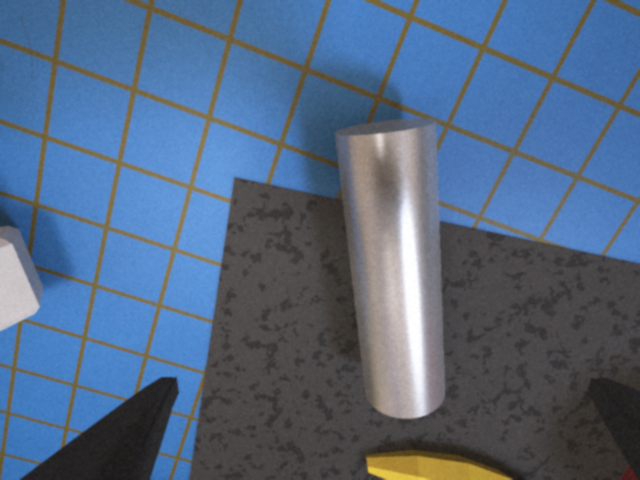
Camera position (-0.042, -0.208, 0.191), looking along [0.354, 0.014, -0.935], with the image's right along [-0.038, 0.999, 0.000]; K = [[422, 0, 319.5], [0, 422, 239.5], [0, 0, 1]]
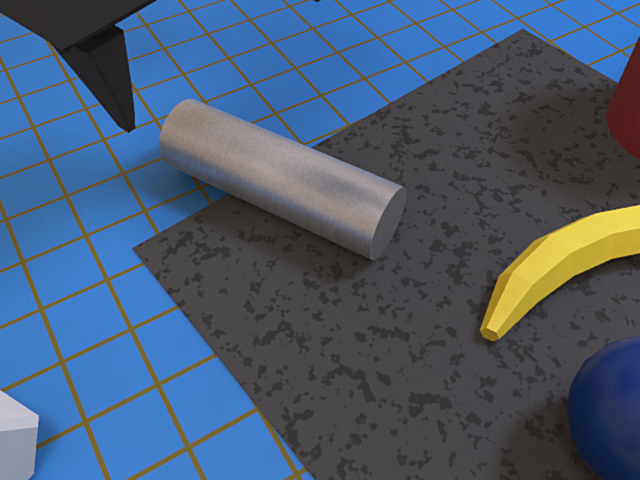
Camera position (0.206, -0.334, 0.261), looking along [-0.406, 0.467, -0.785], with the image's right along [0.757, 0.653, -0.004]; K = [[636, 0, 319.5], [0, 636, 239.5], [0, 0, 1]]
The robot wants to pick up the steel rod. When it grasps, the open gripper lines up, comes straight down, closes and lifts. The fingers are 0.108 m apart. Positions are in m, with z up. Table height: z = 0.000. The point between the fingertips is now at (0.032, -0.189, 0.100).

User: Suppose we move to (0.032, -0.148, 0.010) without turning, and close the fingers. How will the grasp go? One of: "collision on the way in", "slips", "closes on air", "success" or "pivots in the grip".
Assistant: success

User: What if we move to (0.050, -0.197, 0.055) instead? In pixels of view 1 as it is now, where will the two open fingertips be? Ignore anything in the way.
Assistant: (197, 340) and (482, 341)

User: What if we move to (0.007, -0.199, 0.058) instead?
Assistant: (181, 237) and (503, 238)

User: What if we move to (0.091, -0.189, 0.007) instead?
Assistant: (243, 354) and (451, 355)

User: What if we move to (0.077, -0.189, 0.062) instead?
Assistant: (218, 413) and (498, 413)

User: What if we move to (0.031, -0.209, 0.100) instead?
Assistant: (98, 378) and (511, 379)

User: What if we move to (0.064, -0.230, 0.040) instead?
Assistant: (131, 347) and (387, 348)

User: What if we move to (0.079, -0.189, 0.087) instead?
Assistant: (202, 472) and (526, 472)

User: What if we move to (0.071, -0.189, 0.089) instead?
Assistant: (199, 460) and (535, 460)
